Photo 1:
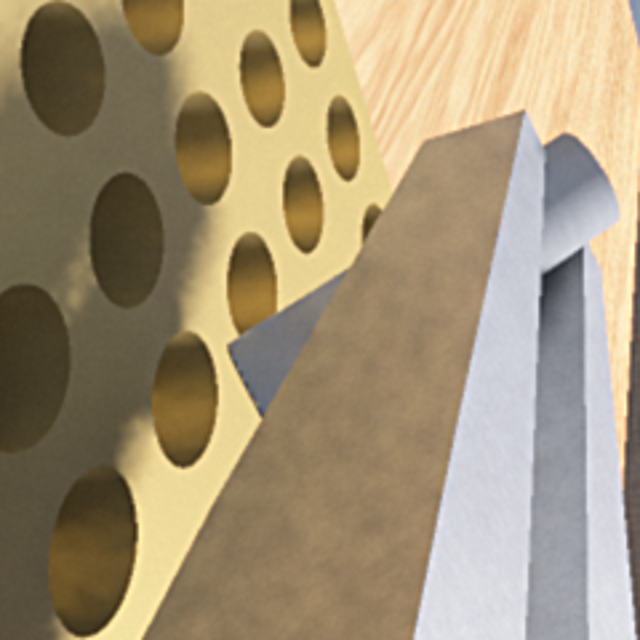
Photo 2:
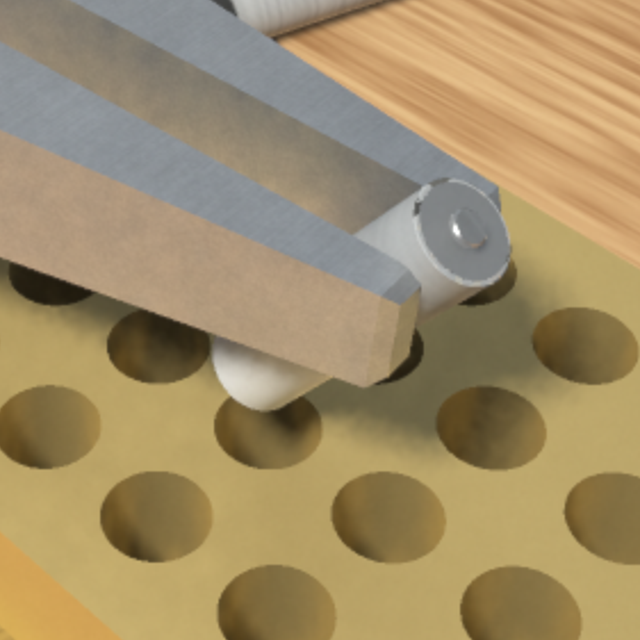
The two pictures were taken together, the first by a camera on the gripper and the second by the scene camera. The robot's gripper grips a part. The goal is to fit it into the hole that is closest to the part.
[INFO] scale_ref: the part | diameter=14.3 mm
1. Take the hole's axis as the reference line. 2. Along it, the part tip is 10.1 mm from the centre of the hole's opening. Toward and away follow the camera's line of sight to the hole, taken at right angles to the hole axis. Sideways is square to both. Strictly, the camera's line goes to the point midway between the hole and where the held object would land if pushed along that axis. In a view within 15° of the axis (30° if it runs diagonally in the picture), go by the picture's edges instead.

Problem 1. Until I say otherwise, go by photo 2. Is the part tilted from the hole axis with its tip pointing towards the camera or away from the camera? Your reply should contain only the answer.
Away
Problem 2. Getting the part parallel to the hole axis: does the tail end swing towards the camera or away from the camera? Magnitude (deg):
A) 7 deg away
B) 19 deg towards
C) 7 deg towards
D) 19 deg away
D
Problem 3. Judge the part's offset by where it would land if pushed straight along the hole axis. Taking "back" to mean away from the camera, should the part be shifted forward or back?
forward
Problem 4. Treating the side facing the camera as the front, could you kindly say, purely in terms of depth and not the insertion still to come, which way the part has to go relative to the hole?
Toward the front
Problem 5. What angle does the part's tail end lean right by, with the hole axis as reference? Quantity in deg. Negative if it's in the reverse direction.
30
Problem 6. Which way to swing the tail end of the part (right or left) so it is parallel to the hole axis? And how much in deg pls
Left, 30 deg
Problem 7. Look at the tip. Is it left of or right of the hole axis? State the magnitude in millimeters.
Left, 2.2 mm
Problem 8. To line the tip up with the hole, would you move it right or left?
Right
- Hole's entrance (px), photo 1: x=186, y=397
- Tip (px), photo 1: x=252, y=399
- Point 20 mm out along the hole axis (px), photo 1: x=341, y=371
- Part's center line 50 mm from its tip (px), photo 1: x=591, y=175
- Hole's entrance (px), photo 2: x=268, y=426
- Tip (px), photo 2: x=255, y=363
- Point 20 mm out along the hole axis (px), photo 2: x=271, y=331
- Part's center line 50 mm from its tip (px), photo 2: x=464, y=230
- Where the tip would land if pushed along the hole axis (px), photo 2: x=253, y=410
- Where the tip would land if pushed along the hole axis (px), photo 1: x=172, y=413
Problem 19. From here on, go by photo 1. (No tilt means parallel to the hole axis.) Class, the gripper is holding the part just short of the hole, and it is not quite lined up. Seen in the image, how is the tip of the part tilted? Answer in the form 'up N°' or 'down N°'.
down 25°
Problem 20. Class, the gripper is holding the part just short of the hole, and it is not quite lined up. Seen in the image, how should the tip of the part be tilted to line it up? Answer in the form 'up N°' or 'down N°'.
up 25°
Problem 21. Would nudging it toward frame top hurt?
No
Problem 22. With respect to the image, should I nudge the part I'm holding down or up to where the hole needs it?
up
